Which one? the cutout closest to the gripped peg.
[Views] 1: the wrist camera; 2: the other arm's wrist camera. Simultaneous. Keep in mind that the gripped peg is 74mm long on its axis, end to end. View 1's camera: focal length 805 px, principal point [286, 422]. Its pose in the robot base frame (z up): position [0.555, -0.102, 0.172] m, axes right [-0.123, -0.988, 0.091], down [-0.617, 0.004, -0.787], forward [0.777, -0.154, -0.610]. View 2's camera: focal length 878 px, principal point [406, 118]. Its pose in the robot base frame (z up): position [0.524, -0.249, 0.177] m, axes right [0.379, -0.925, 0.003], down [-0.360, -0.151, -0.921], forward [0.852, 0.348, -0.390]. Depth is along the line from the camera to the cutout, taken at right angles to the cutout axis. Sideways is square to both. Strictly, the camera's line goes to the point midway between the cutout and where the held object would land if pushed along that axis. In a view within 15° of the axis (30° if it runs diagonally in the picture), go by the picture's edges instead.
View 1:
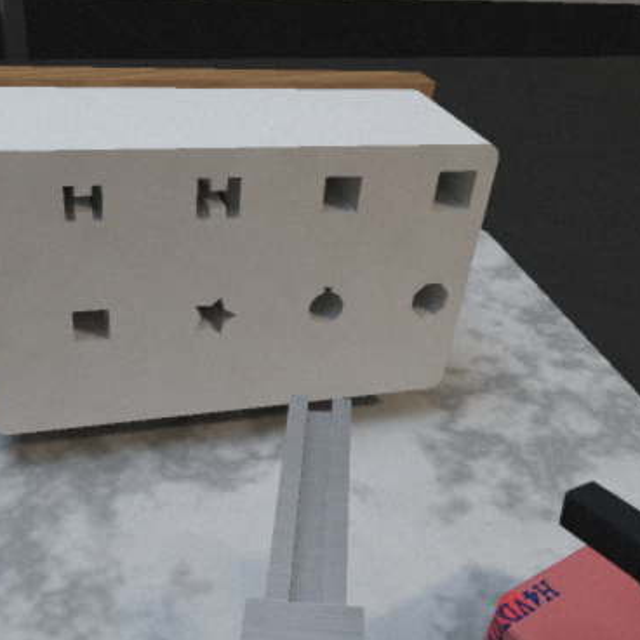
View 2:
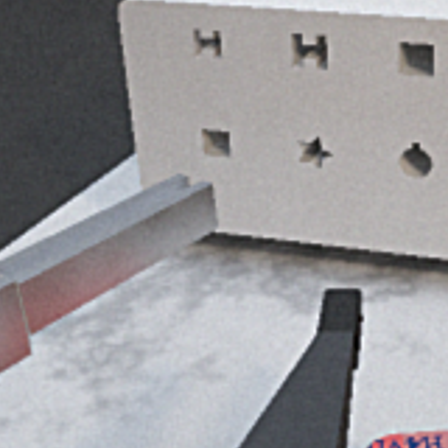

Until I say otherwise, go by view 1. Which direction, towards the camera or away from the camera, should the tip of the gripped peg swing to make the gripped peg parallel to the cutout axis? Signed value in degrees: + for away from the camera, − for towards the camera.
-11.1
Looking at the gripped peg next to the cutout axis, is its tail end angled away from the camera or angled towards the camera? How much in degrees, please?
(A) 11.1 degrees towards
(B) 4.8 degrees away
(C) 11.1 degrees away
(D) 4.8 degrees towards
A
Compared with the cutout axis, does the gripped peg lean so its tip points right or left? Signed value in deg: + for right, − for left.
18.6
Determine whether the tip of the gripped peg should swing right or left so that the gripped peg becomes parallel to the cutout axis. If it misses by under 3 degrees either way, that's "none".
left
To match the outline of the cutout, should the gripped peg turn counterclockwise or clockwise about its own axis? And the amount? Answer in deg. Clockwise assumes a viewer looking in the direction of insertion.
clockwise, 3.2 degrees
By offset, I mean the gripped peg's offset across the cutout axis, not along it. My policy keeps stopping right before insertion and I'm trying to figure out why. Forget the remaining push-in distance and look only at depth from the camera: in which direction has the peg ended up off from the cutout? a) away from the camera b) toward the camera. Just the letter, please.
a
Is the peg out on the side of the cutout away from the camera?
Yes
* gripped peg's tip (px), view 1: [318, 421]
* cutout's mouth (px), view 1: [218, 199]
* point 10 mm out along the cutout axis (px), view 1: [227, 215]
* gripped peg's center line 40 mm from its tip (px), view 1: [307, 575]
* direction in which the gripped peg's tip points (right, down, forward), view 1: [0.08, -0.60, 0.79]
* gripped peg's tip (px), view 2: [198, 200]
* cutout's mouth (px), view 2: [309, 51]
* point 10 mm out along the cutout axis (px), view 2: [299, 61]
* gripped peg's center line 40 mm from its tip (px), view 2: [54, 276]
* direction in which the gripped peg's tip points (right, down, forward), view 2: [0.56, -0.32, 0.77]
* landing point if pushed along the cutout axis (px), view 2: [310, 77]
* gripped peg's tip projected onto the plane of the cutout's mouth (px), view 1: [217, 230]
